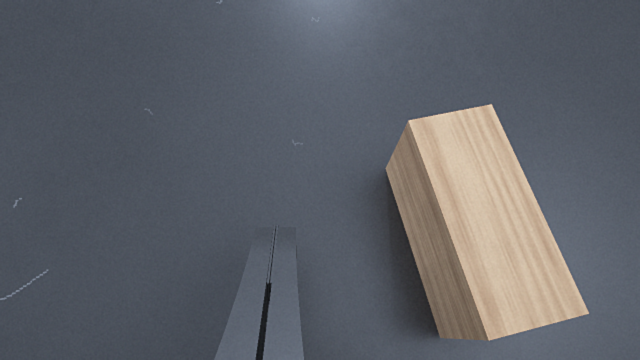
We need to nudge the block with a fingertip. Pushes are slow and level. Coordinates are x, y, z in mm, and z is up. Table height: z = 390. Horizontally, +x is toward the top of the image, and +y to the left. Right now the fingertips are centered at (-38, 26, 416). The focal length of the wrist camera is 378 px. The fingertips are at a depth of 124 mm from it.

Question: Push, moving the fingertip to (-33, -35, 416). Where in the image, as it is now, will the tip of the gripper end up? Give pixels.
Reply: (461, 222)

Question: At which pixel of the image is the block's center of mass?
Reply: (465, 225)

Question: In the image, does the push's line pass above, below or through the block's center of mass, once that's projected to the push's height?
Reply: Through it

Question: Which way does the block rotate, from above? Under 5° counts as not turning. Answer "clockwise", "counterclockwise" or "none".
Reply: none

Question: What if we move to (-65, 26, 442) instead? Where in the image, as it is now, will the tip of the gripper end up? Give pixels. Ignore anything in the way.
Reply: (263, 319)

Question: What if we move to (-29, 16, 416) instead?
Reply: (308, 209)

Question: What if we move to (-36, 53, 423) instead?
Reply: (189, 224)

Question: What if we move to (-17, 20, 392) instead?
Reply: (299, 198)
